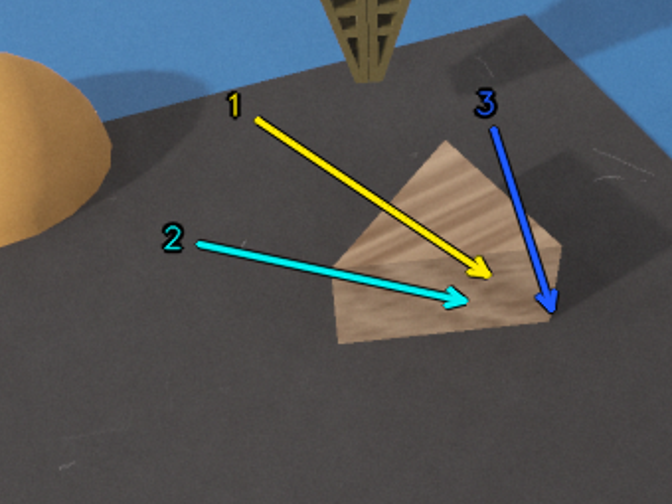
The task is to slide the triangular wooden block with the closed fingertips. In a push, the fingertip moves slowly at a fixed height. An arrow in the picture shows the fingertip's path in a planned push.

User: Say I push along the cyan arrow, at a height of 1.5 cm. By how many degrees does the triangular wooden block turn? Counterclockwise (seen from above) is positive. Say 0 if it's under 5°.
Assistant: 57
